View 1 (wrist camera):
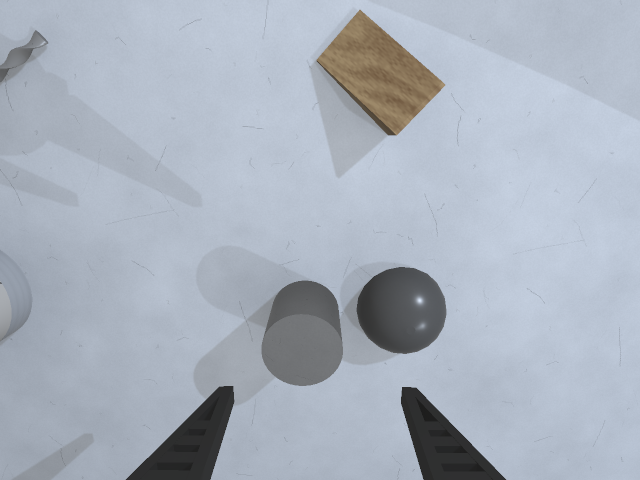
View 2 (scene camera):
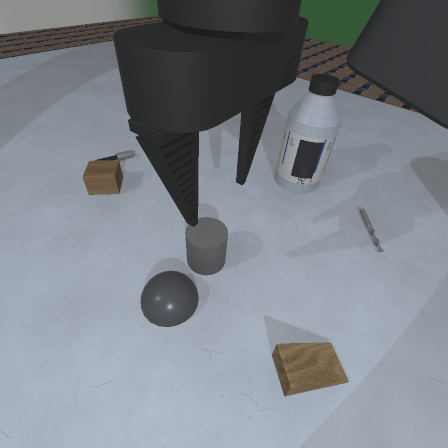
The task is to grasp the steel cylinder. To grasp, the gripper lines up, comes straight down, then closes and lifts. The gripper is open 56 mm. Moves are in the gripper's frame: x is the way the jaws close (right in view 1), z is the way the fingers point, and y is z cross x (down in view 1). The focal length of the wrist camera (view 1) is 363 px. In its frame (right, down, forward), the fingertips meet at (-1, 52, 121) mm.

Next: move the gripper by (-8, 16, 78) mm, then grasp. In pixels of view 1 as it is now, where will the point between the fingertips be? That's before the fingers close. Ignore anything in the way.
(303, 321)

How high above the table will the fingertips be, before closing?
14 mm

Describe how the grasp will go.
It's held firmly, and lifts cleanly.

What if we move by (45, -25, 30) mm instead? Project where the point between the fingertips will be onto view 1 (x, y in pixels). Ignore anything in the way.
(431, 290)

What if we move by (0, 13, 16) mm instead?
(316, 394)

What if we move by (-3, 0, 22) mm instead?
(310, 356)

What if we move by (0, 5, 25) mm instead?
(317, 362)
